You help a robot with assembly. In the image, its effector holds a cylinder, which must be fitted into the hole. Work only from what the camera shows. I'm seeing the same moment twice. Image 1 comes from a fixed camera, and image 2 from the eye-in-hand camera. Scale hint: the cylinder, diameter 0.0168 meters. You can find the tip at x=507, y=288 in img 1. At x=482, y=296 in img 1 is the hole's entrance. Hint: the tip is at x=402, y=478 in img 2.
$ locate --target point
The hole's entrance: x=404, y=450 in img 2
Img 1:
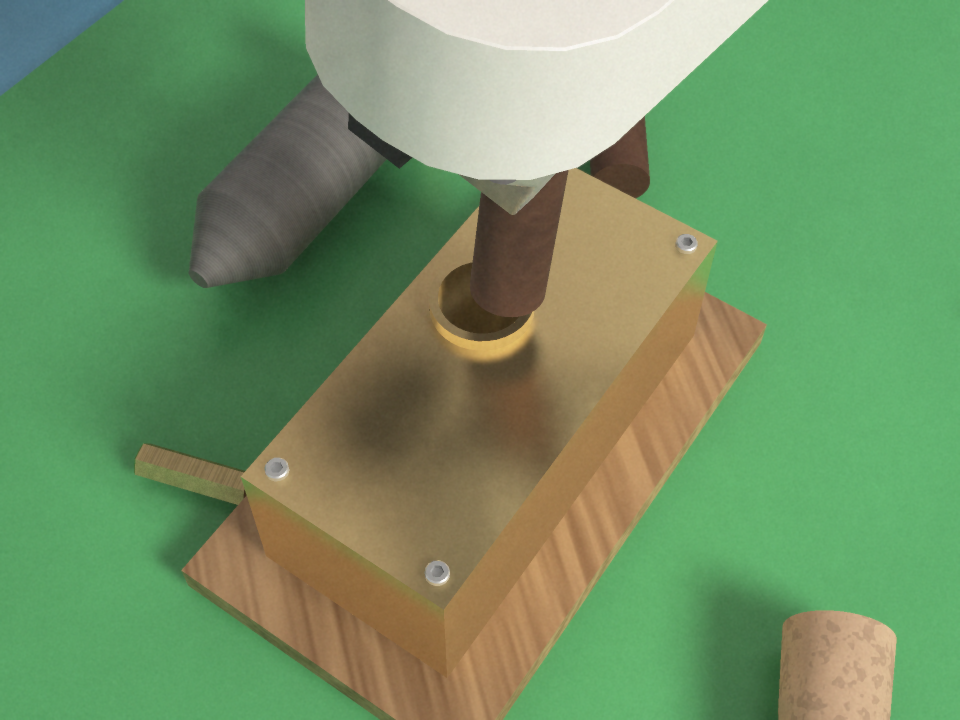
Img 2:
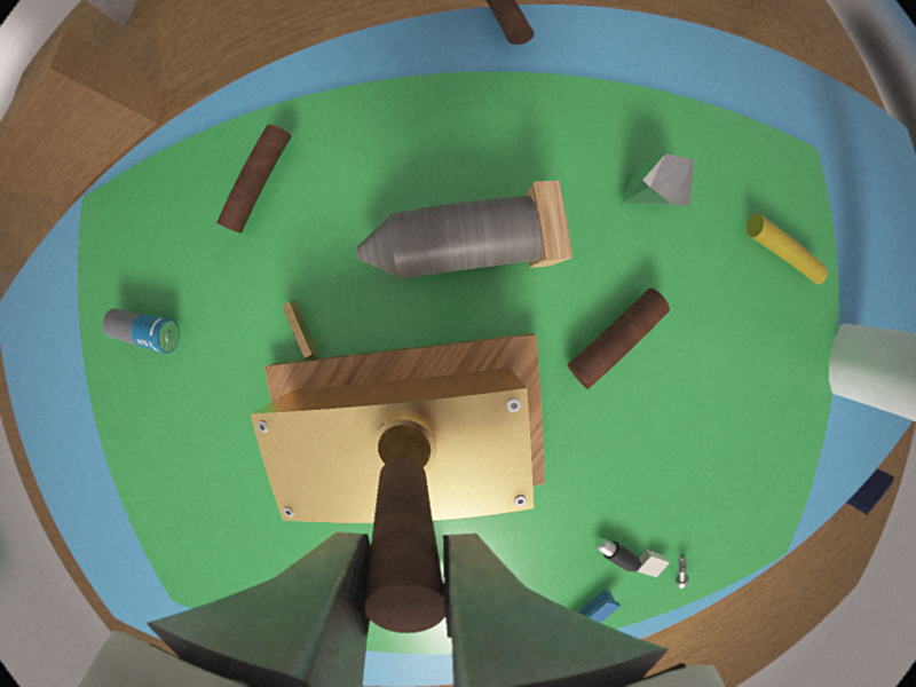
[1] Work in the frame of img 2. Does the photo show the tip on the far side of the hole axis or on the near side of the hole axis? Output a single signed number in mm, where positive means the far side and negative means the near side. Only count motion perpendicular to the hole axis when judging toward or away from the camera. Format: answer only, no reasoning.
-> 6
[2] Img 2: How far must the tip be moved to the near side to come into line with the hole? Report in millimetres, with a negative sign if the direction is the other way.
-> 6
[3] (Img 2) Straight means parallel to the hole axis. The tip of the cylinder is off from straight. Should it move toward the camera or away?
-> toward
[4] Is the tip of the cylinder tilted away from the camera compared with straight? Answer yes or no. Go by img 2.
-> yes
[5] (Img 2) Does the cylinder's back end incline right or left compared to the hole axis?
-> Right
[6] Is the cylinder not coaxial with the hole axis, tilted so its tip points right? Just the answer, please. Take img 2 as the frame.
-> No
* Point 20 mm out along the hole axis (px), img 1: x=482, y=243
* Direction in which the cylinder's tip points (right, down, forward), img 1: [-0.09, 0.63, 0.77]
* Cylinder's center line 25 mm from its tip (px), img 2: x=403, y=517
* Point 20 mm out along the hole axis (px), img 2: x=395, y=475
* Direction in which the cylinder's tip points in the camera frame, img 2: [-0.15, -0.10, 0.98]
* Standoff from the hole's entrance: 9 mm
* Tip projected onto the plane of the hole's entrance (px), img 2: x=406, y=466
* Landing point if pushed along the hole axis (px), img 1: x=506, y=312
